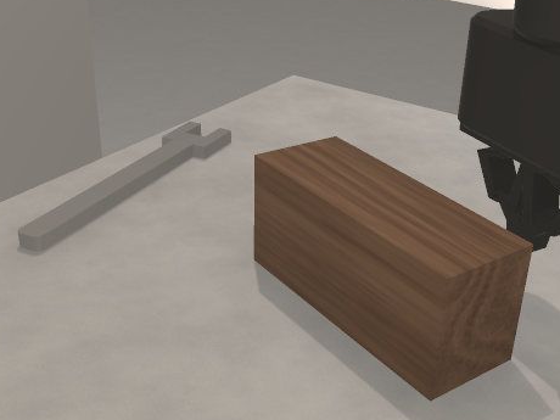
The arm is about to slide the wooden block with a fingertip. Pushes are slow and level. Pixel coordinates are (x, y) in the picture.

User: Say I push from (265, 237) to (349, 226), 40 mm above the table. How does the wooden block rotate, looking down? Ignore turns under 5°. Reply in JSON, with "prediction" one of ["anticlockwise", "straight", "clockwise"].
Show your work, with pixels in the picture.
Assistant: In the picture, it goes mostly right.
The center of mass is at (377, 253). Projected to the push's height, it's at (378, 239).
The push's line passes above the center of mass.
Pushing right, above the center of mass, turns it clockwise.
Answer: {"prediction": "clockwise"}
